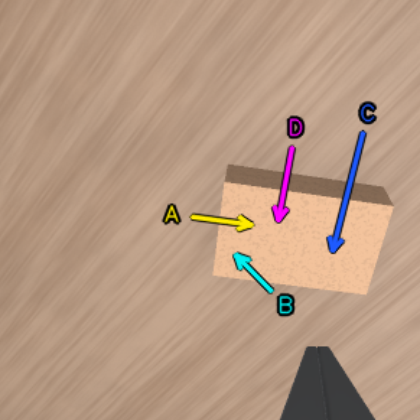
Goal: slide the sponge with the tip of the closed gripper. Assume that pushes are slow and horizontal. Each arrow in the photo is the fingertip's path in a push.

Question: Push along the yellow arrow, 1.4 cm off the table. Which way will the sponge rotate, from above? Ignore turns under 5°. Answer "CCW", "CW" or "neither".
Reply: neither
